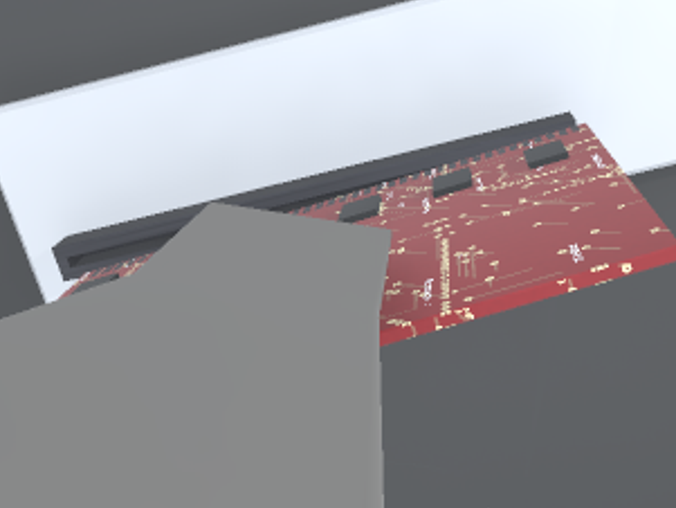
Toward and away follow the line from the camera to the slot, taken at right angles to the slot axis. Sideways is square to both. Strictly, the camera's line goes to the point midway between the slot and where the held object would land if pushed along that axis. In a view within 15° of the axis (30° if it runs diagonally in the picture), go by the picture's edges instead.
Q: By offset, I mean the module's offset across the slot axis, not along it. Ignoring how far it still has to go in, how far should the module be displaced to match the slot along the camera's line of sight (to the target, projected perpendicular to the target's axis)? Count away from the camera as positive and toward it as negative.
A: +2.1 mm
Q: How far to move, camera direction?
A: 2.1 mm away from the camera.
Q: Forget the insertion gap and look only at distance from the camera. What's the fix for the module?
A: Move it away from the camera.
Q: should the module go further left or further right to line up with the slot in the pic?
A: further left
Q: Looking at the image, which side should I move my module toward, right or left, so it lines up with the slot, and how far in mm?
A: Left, 2.8 mm
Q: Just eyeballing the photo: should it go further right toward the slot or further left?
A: It should go further left.
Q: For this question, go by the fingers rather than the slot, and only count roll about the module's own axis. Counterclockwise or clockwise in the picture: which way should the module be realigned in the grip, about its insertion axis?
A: clockwise
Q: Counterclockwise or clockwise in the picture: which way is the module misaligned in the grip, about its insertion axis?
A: counterclockwise
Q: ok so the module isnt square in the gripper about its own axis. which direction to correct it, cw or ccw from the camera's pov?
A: cw
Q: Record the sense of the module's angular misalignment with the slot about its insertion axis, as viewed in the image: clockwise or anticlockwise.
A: anticlockwise
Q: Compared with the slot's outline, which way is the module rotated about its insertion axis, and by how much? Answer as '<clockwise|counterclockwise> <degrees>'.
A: counterclockwise 3
